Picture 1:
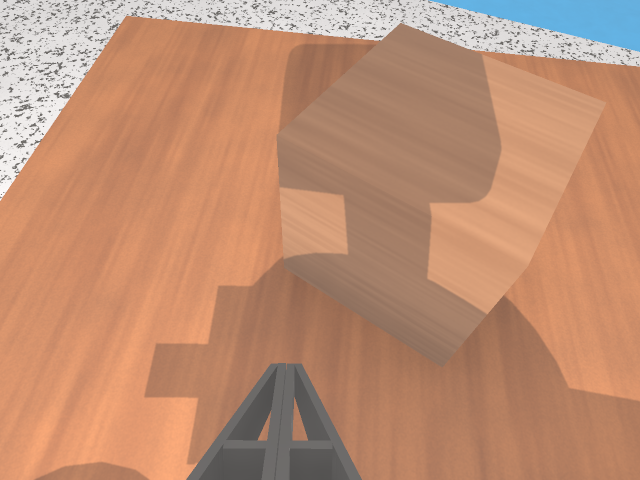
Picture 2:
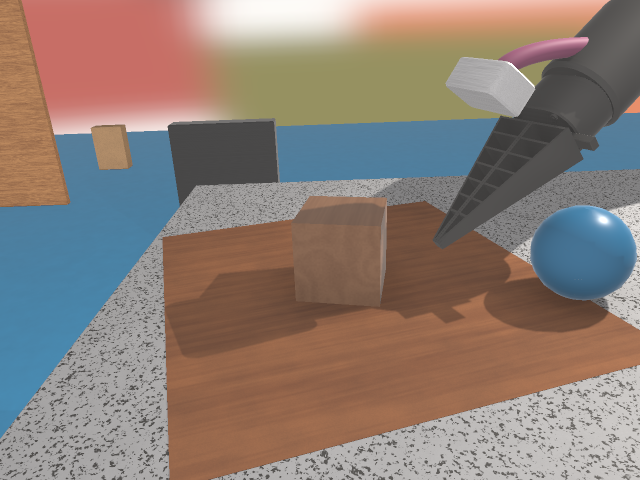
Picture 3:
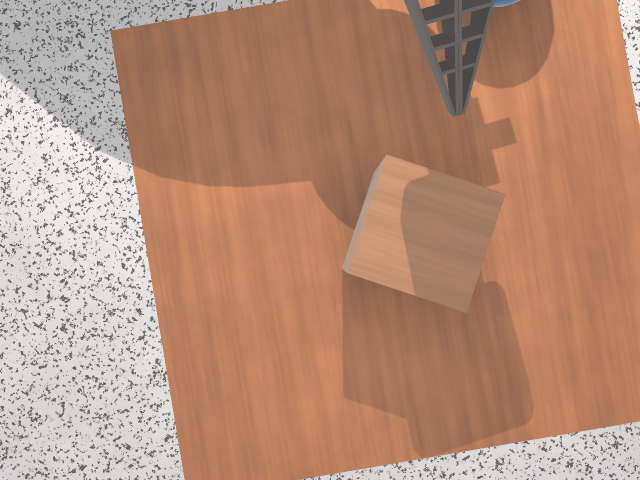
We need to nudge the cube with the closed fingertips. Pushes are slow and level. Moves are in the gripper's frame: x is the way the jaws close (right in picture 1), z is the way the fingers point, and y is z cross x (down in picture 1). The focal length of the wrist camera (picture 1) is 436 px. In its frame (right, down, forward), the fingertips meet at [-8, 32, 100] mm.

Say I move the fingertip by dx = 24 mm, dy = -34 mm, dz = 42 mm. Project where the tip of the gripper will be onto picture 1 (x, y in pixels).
[374, 197]

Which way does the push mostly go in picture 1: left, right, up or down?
up

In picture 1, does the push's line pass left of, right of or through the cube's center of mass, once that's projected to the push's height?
Left of it

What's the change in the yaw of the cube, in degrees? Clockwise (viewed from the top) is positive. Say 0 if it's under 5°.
12

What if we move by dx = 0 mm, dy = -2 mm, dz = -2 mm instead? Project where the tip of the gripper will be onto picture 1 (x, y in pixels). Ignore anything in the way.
[283, 376]

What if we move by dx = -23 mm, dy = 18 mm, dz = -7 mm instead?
[183, 465]

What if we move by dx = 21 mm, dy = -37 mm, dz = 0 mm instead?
[388, 224]

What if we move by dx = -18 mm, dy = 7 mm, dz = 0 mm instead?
[208, 403]
